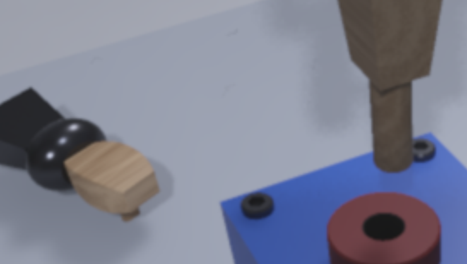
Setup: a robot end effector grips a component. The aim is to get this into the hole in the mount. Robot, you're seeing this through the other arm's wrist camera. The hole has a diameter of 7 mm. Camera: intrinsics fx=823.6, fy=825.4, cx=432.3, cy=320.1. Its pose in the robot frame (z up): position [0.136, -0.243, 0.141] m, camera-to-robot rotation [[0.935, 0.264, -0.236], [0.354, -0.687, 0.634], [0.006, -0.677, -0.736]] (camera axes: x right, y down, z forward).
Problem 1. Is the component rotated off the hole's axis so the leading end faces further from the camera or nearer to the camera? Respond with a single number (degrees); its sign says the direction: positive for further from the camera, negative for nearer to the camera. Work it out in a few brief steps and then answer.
If it were straight, the component would be seen about 54° from end-on
It's seen about 54° from end-on
Its tail end leans 54 - 54 = 0°
Answer: 0
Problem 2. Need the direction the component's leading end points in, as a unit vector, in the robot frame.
[0.00, 0.00, -1.00]
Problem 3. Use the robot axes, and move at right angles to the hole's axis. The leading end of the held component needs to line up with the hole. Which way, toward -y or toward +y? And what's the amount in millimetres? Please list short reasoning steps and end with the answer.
Move to the right ≈ -2.0 mm, along [0.91, 0.41, 0.00]
Move further from the camera ≈ -3.1 mm, along [-0.41, 0.91, 0.00]
y: -2.0 × 0.41 + -3.1 × 0.91 = -3.6 mm
Answer: -y, 3.6 mm
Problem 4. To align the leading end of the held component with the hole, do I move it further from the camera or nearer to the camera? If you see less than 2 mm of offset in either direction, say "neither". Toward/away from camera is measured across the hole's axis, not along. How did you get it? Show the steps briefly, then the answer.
Leading end at (393, 161), hole at (383, 226)
Gap along the axis ≈ 10.9 mm
Pushed straight in, it lands at (395, 213)
Its miss has a component of 12.1 px further from the camera
Scale that way ≈ 3.86 px/mm
Offset = 12.1 / 3.86 = 3.1 mm
Answer: Nearer
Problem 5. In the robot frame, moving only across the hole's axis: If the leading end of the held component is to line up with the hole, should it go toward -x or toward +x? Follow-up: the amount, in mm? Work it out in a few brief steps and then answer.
Move to the right ≈ -2.0 mm, along [0.91, 0.41, 0.00]
Move further from the camera ≈ -3.1 mm, along [-0.41, 0.91, 0.00]
x: -2.0 × 0.91 + -3.1 × -0.41 = -0.5 mm
Answer: -x, 0.5 mm
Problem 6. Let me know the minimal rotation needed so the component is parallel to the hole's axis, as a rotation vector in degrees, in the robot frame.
[0, 0, 0]
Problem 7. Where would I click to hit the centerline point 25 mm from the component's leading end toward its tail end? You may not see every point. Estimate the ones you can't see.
(387, 13)
